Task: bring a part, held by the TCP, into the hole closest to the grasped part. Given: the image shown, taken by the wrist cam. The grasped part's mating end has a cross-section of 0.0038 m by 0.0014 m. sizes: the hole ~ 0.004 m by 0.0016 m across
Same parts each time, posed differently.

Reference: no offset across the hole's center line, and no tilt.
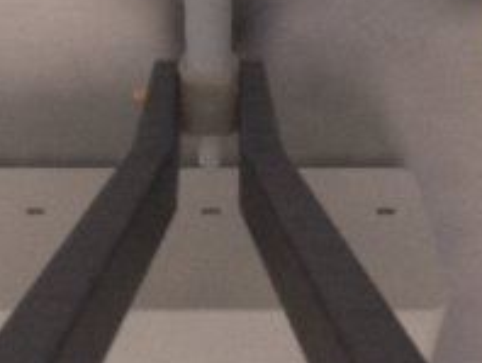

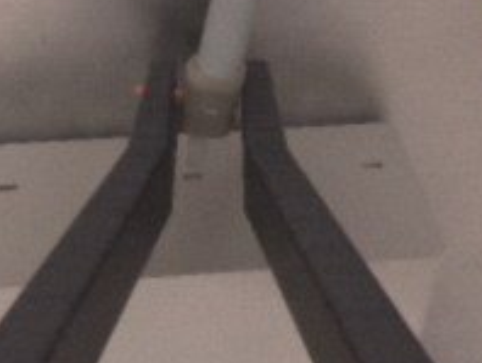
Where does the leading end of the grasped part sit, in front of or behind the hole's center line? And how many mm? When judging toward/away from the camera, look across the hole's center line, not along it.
Behind, 2 mm
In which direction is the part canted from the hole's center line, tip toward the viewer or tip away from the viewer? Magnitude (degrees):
Away, 5 degrees
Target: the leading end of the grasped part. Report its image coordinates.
[191, 167]
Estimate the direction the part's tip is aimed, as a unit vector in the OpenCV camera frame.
[-0.20, 0.71, 0.67]
